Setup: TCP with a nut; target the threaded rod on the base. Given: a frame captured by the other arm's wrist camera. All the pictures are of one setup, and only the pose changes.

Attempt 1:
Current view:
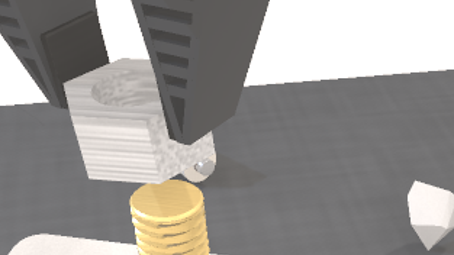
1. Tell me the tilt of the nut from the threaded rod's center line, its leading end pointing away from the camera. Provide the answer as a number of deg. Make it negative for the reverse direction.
-1

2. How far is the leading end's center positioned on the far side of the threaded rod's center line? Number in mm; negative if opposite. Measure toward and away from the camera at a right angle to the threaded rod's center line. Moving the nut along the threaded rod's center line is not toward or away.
+6.2

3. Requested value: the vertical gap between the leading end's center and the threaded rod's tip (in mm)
11.1 mm

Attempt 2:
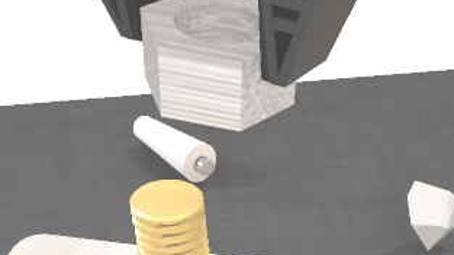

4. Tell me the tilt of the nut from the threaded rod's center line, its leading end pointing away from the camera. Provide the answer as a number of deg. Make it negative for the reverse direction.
+4

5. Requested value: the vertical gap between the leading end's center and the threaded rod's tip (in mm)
29.2 mm
